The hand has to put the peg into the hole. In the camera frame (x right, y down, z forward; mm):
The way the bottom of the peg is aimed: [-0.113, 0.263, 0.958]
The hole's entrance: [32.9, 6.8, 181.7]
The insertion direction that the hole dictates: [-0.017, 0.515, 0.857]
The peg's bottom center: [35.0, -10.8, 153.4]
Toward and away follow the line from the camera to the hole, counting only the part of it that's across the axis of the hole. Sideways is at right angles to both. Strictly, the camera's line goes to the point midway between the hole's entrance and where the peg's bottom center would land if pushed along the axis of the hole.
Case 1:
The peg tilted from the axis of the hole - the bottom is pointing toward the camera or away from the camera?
Away

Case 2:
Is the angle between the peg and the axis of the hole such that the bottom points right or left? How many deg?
11° left

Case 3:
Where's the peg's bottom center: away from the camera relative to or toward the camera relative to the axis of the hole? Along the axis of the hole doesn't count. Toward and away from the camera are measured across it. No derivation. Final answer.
Away

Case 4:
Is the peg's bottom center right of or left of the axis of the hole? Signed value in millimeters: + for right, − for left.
1.2
